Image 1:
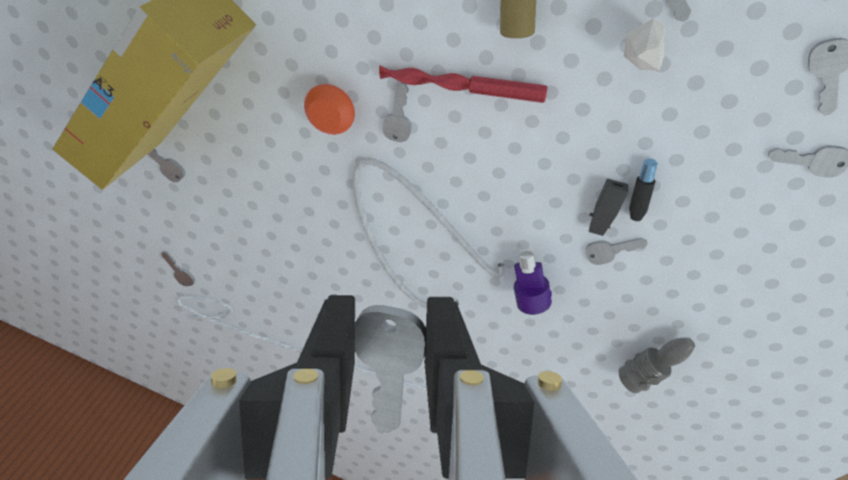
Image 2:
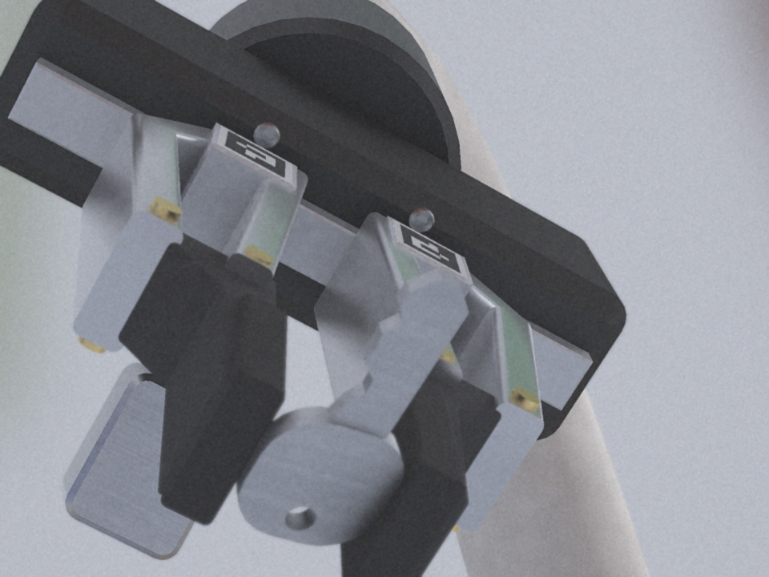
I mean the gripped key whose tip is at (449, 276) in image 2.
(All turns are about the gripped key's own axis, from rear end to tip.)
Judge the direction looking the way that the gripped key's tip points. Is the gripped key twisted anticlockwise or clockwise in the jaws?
Clockwise
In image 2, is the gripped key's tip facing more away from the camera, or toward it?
Toward
